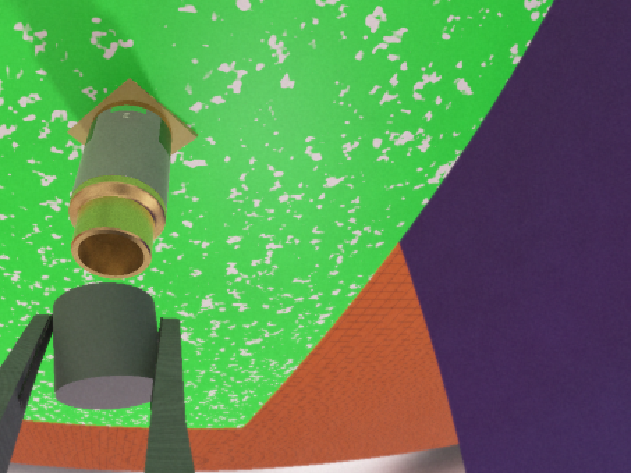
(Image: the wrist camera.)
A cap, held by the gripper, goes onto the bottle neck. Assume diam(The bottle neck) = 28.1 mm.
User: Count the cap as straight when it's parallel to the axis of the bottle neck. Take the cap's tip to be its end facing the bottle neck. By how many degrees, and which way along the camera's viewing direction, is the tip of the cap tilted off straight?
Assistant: 4° toward the camera
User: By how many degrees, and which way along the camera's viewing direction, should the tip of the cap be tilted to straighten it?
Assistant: 4° away from the camera
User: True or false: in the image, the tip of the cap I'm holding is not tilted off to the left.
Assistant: False
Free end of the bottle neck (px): (110, 255)
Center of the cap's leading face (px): (103, 307)
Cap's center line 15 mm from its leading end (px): (106, 351)
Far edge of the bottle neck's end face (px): (107, 278)
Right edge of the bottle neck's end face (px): (149, 261)
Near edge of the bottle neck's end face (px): (114, 230)
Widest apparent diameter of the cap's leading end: 102 px
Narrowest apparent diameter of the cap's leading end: 47 px
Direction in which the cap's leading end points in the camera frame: [-0.16, -0.77, 0.61]
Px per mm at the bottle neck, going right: 2.9
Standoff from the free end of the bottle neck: 20.8 mm
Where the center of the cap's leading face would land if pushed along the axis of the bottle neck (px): (111, 256)
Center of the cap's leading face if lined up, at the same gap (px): (103, 306)
